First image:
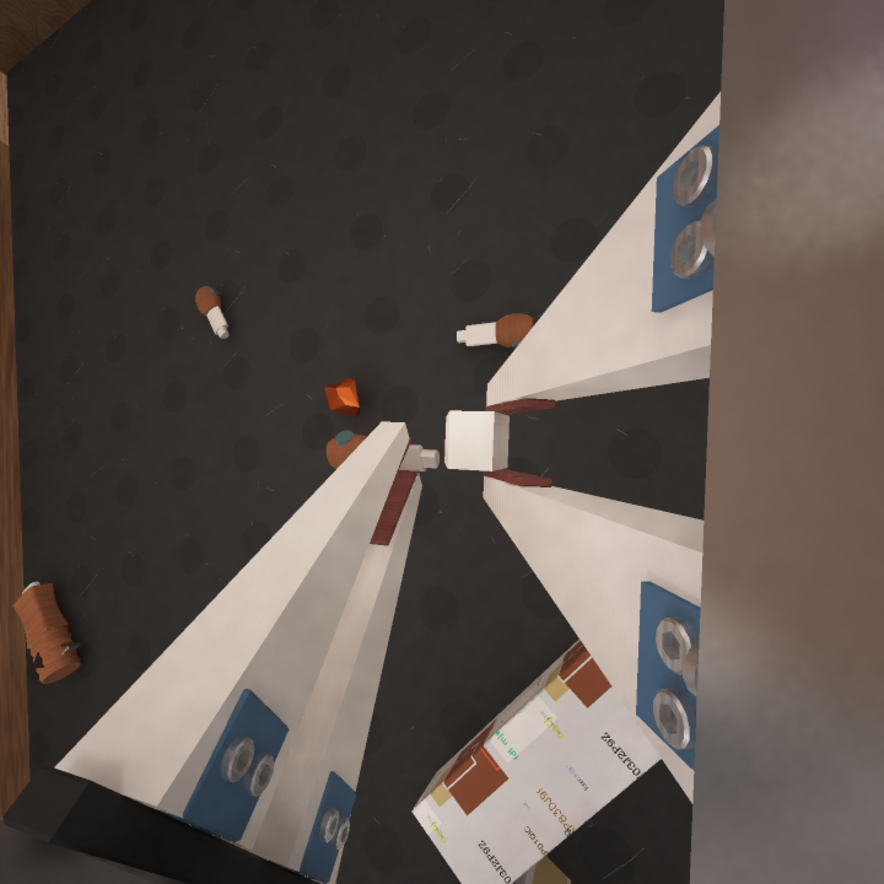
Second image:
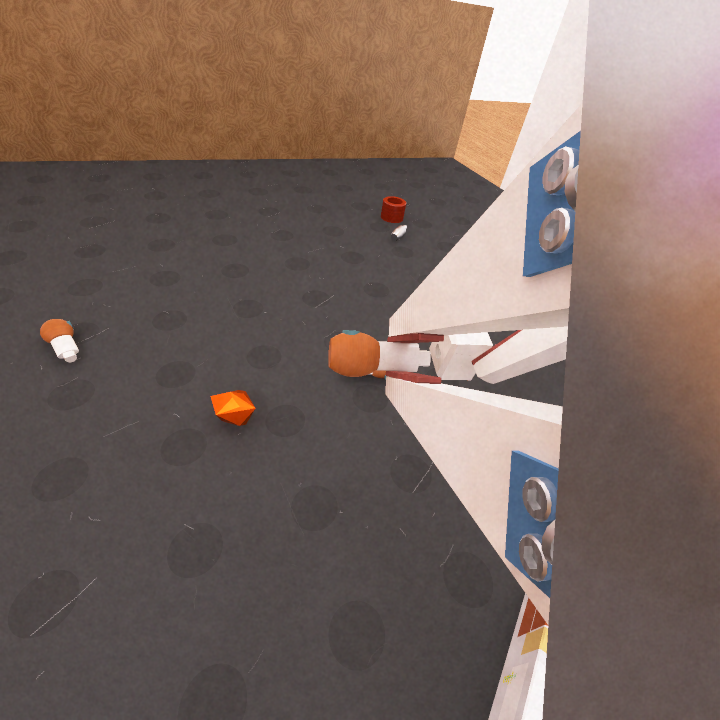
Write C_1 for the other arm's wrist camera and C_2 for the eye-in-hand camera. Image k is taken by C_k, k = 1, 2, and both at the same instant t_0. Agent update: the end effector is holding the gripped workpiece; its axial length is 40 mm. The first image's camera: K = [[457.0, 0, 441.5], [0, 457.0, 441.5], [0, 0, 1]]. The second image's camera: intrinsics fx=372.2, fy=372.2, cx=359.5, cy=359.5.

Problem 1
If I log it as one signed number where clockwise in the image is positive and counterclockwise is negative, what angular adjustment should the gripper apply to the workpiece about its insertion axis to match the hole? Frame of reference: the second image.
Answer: -41°
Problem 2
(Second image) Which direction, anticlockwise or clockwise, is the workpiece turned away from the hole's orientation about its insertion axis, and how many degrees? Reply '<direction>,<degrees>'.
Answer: clockwise,41
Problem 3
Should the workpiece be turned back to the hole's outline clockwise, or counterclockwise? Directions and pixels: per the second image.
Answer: counterclockwise
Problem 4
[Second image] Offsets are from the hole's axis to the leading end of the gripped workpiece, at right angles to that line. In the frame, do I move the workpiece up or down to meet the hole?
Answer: up
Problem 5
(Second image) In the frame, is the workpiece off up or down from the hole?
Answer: down
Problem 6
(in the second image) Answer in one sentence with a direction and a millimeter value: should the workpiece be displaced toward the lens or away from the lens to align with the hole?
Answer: It should be displaced 5.9 mm away from the lens.
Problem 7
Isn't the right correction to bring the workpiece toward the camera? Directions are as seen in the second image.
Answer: No
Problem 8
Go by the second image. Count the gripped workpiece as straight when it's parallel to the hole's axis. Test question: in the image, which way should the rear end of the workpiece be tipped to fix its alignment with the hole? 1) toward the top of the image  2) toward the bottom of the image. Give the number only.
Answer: 2
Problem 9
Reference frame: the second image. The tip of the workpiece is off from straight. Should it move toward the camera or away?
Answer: toward
